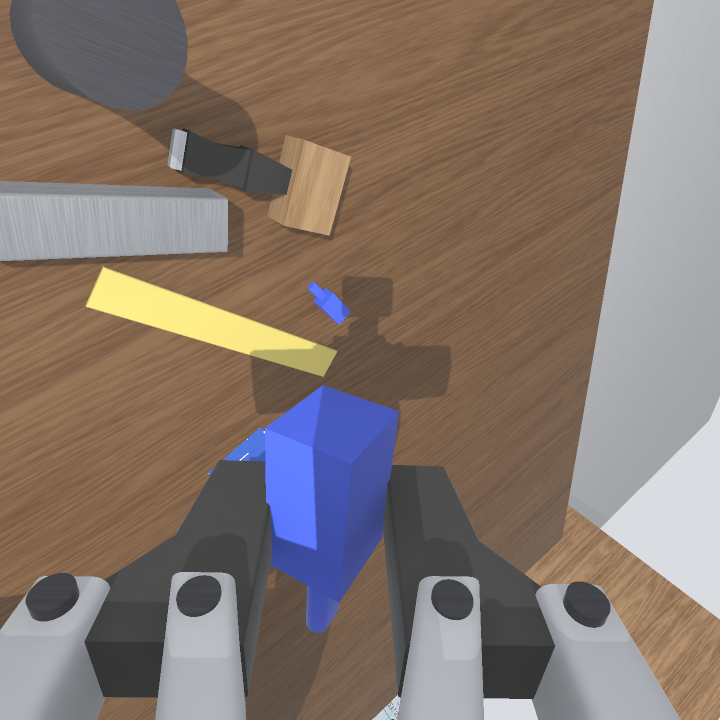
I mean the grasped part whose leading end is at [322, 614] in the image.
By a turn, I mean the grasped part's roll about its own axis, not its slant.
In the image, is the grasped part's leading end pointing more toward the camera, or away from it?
away

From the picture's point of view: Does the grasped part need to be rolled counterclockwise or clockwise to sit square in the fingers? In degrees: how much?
30° counterclockwise
